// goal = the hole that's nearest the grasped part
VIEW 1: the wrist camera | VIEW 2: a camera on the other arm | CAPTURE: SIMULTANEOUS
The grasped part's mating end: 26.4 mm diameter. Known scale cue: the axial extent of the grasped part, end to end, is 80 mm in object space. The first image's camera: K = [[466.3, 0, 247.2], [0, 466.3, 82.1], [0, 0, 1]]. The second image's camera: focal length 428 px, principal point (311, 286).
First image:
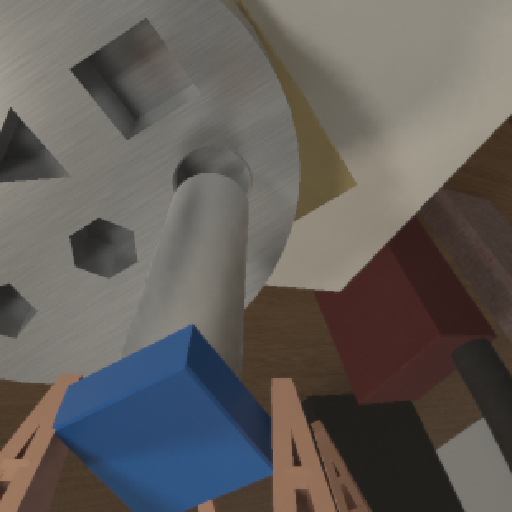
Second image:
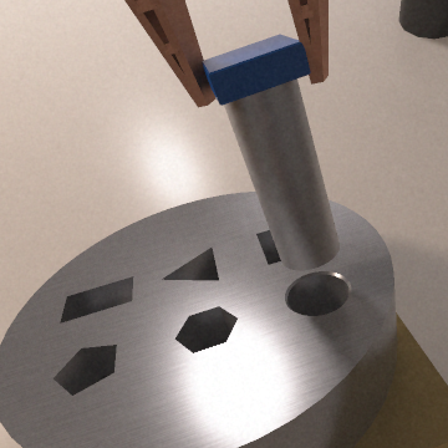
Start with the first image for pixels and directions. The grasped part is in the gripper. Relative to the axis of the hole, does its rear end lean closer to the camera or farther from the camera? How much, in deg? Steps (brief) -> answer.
If it were straight, the grasped part would be seen about 32° from end-on
It's seen about 33° from end-on
Its rear end leans 33 - 32 = 1° farther from the camera, so its leading end points closer to the camera
=> Farther, 1°
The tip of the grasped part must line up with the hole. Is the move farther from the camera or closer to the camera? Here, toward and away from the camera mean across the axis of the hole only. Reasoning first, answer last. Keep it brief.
The first image: leading end at (210, 207), hole at (213, 182)
The second image: leading end at (310, 251), hole at (317, 292)
Let g be the gap along the axis, d the offset away from the first image's camera, and s the offset to the right in the first image
s ≈ -0.8 mm
In the first image it looks 8.4 mm out along the axis: 0.49 g + 0.87 d = 8.4
In the second image it looks 18.0 mm out along the axis: 0.77 g - 0.59 d - 0.27 s = 18.0
Solving: g = 21.3 mm, d = -2.3 mm
=> Farther
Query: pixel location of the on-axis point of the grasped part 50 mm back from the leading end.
(189, 323)
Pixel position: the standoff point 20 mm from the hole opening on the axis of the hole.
(212, 211)
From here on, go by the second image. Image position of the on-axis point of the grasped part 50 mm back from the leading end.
(275, 140)
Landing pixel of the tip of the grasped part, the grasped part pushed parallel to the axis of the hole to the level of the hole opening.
(317, 288)
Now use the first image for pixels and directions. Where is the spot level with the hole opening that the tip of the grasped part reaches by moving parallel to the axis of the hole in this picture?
(211, 176)
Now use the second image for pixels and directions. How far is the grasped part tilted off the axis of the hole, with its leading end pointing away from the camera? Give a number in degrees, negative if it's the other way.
-2
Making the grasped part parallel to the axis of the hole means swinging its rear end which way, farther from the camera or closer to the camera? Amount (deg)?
Closer, 2°
